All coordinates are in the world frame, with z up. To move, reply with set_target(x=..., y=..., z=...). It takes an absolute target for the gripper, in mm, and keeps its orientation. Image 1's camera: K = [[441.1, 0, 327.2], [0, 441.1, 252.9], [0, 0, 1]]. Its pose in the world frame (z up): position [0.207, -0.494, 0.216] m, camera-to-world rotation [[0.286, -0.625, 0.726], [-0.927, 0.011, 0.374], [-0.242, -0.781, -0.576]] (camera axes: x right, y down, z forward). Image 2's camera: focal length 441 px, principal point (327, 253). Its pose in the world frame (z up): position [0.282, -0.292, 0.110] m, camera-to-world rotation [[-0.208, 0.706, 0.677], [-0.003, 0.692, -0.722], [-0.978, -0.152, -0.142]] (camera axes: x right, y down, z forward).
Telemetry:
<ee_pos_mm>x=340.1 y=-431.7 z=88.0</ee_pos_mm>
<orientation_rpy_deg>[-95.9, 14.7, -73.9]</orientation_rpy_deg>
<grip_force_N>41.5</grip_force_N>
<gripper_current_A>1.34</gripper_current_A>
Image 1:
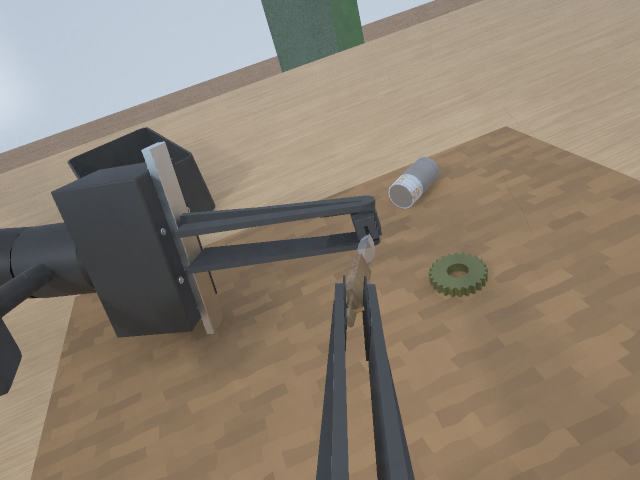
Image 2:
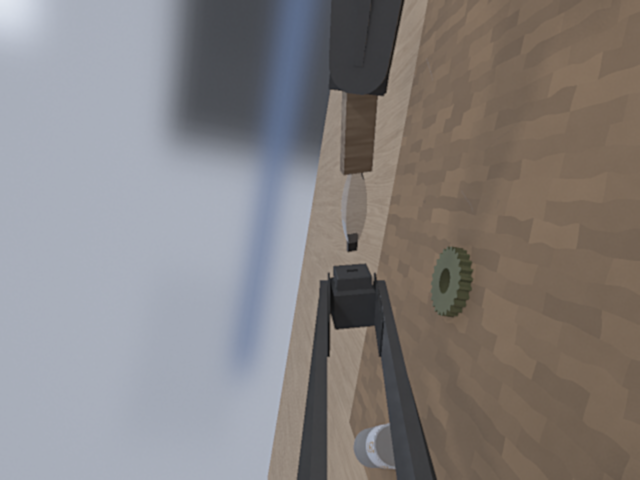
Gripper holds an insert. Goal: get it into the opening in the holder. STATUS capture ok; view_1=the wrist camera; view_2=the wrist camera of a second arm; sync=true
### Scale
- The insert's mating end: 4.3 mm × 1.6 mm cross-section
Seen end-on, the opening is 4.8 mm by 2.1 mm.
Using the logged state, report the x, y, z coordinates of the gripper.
x=340.1 y=-431.7 z=88.0

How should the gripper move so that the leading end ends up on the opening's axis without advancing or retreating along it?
set_target(x=339.5, y=-430.0, z=87.8)
